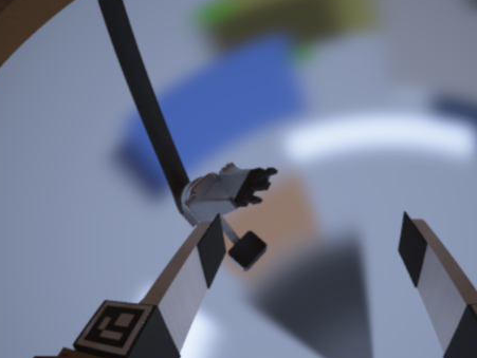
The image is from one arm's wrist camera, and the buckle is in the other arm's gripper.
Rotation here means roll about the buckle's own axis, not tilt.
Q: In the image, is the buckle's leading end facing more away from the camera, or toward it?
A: Toward

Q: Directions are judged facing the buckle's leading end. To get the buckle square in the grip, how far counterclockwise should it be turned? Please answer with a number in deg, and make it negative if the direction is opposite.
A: -19

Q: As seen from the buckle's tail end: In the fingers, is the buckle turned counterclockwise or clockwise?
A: Clockwise

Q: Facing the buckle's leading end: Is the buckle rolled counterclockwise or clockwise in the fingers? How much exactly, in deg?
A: 19° counterclockwise
